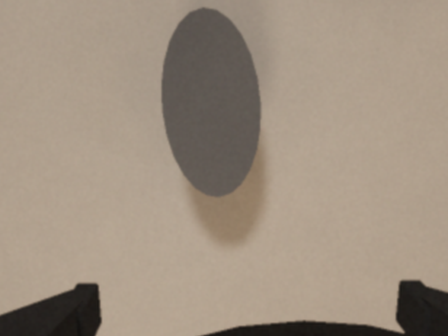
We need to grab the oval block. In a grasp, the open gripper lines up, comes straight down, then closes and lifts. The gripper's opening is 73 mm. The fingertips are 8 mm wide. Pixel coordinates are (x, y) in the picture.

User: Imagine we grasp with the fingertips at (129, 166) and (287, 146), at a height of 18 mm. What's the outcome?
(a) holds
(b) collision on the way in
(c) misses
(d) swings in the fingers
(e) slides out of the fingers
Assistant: a
